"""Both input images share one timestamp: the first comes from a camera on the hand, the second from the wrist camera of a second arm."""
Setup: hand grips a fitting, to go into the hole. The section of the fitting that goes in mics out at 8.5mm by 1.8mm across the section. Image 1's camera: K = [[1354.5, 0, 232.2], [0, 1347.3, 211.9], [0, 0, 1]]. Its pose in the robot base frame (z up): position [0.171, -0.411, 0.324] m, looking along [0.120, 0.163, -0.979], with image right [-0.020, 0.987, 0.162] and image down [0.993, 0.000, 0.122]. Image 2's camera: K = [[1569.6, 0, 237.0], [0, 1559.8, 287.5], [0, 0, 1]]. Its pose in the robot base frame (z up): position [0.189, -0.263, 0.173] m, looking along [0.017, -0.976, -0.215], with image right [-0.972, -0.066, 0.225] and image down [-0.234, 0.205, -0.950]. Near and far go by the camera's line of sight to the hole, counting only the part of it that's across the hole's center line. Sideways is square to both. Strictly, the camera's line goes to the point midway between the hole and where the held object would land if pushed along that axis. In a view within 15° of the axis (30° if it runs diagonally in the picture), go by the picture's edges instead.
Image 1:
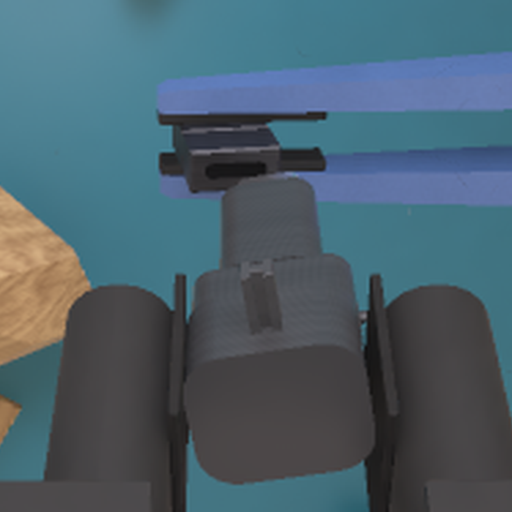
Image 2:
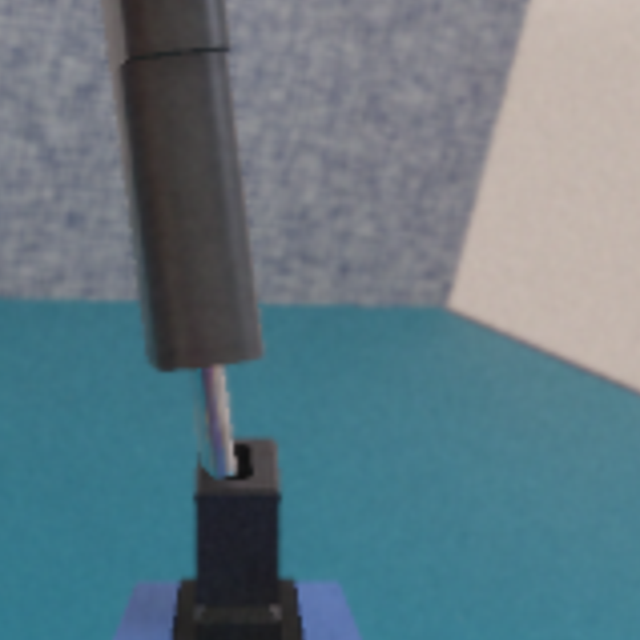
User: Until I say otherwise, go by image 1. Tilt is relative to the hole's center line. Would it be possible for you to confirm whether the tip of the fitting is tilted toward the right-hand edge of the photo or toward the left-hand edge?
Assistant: It is tilted toward the right-hand edge.
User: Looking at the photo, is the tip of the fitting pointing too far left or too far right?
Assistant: It's pointing too far right.
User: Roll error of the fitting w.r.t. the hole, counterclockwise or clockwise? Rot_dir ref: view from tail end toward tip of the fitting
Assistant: counterclockwise
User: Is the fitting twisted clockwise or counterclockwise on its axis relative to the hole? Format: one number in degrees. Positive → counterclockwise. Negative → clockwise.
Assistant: 10
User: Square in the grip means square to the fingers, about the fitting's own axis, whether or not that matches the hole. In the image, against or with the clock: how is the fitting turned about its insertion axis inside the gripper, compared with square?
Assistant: against the clock
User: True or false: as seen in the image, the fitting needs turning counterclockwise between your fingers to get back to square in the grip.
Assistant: False
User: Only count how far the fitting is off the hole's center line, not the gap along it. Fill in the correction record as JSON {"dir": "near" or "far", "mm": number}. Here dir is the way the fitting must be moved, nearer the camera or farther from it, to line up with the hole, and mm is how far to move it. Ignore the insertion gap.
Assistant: {"dir": "near", "mm": 3}
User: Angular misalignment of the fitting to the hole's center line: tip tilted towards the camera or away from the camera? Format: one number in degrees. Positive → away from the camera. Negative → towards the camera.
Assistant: -2
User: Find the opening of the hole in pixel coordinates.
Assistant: (236, 170)
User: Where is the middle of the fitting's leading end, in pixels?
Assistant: (267, 180)
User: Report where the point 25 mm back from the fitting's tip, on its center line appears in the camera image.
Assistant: (272, 266)
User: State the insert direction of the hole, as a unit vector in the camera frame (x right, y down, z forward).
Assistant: [-0.15, -0.34, 0.93]
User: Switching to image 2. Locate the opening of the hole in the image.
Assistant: (237, 461)
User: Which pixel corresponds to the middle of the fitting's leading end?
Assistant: (217, 468)
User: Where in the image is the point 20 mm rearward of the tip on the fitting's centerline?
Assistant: (184, 203)
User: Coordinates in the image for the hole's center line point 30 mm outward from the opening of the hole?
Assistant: (237, 73)
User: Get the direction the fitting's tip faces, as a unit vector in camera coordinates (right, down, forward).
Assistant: [0.12, 0.99, 0.05]
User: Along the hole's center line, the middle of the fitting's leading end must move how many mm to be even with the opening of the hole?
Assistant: 1 mm
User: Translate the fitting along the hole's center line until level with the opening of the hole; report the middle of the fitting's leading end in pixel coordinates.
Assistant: (217, 479)
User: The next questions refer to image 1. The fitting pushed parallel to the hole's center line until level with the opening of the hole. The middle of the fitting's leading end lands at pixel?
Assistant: (266, 178)
